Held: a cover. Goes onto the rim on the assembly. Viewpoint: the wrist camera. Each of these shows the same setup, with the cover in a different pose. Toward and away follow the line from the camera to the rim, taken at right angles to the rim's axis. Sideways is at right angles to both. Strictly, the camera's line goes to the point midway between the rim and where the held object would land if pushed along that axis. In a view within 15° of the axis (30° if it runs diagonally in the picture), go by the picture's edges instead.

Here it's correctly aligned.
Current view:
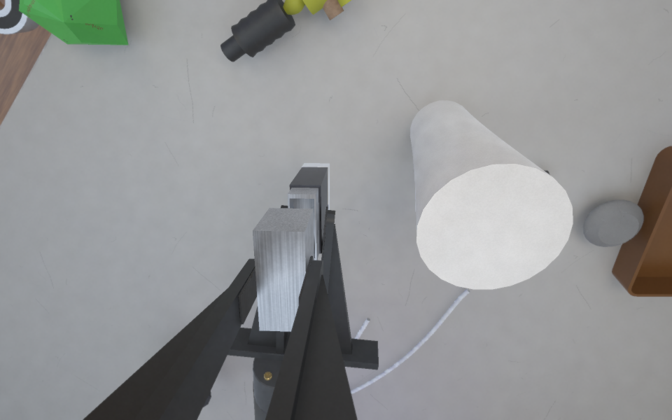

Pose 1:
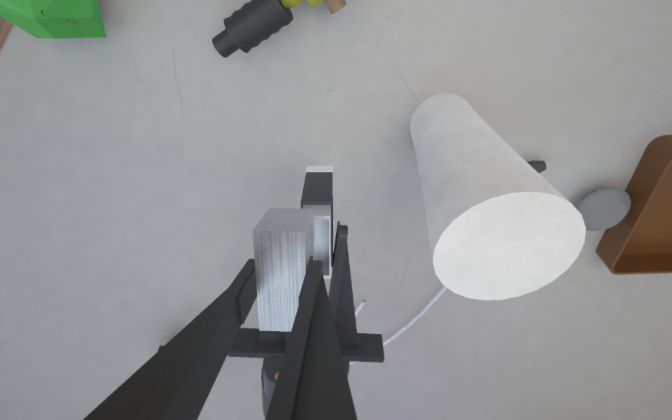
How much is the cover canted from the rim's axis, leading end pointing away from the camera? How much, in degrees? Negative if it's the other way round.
+6
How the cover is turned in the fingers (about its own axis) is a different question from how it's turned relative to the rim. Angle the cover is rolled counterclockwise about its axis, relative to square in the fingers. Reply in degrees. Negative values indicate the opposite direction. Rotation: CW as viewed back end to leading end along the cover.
0
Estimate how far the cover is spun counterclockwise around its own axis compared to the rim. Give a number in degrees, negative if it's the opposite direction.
0
